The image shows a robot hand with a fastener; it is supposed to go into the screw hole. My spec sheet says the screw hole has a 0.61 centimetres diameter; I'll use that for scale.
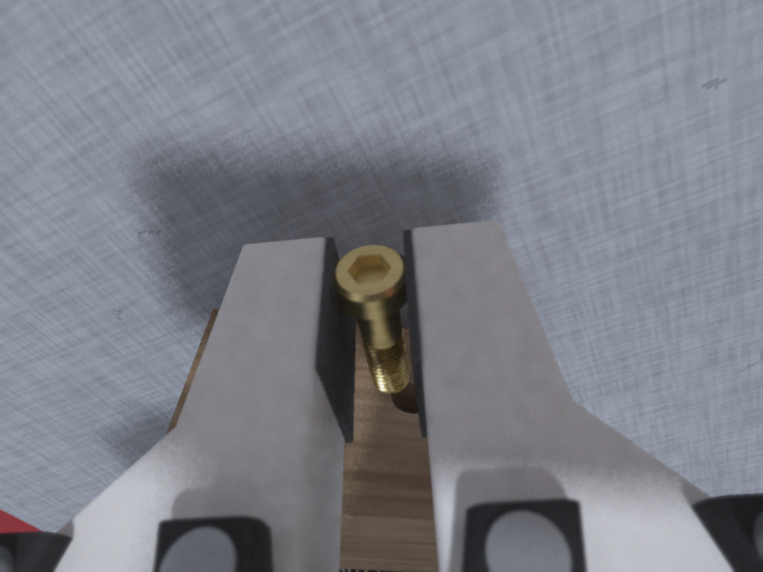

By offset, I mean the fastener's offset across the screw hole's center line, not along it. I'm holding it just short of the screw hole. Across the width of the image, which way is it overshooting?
To the left.
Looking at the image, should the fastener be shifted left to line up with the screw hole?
No
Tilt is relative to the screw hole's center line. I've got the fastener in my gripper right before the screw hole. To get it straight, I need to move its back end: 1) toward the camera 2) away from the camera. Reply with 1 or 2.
2
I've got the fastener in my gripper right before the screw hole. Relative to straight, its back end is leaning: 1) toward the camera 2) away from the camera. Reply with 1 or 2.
1
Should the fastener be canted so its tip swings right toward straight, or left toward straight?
Left
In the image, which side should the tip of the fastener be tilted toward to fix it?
Left
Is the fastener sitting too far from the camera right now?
No
